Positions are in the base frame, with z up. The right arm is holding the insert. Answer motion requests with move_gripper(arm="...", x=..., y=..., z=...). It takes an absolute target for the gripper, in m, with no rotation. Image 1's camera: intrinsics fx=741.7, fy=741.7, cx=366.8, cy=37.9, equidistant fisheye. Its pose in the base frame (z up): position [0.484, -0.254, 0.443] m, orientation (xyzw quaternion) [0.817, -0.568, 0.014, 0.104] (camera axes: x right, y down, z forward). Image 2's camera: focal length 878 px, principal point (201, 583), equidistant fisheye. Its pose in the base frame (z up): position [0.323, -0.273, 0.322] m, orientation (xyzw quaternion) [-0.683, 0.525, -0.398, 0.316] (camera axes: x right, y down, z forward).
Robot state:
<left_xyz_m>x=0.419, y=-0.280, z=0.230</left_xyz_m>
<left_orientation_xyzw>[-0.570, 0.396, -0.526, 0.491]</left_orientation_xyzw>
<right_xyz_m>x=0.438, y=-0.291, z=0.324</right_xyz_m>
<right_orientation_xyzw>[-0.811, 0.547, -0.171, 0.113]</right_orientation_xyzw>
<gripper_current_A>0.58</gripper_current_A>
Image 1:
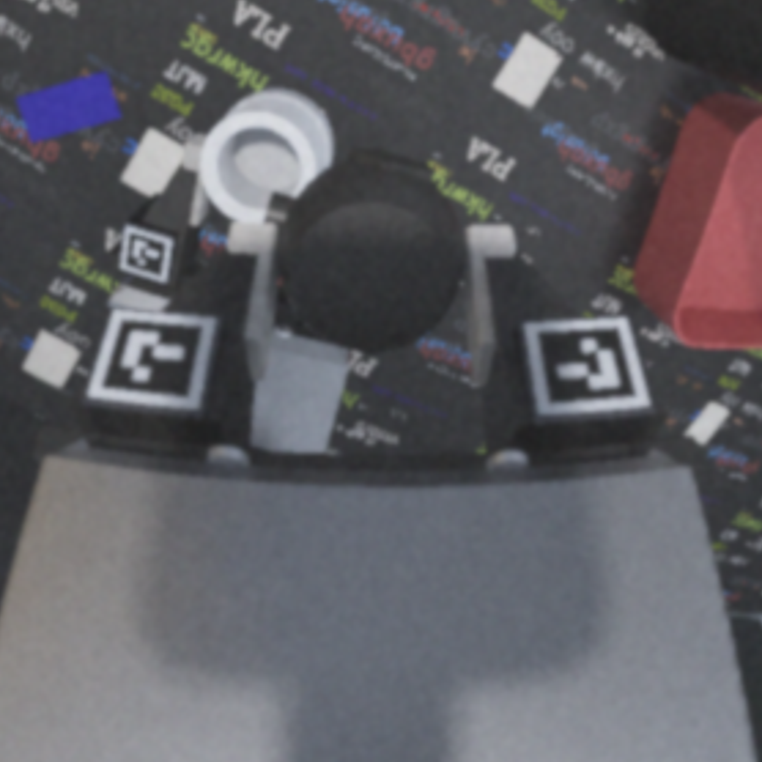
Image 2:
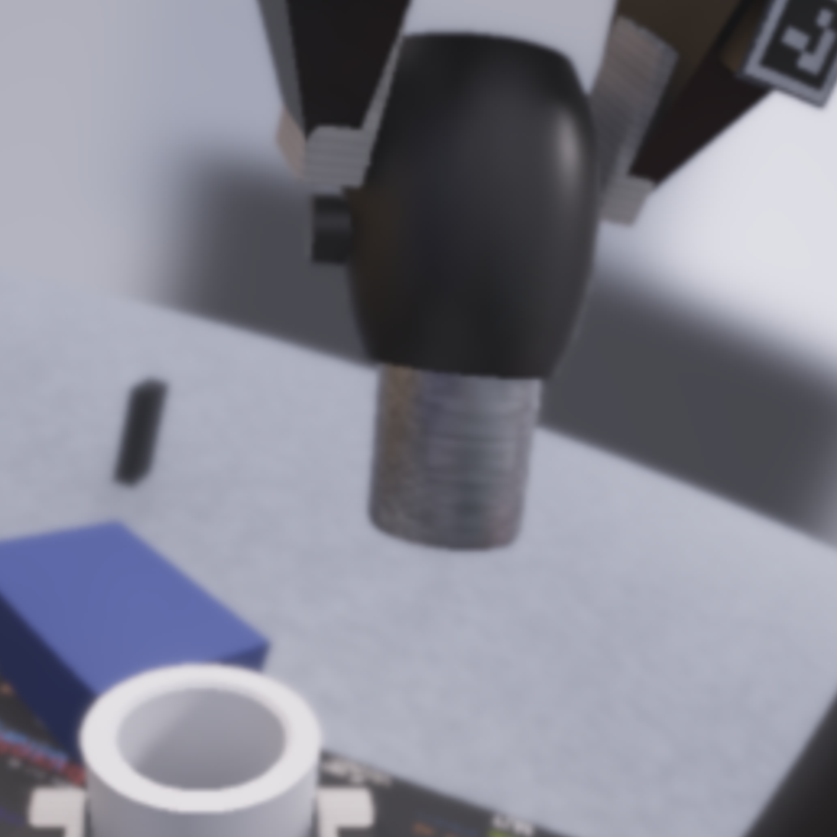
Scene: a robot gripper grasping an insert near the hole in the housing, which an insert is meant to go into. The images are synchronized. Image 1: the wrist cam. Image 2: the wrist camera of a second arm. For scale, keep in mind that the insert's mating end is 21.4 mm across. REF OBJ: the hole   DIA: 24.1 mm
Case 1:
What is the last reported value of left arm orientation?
[-0.570, 0.396, -0.526, 0.491]
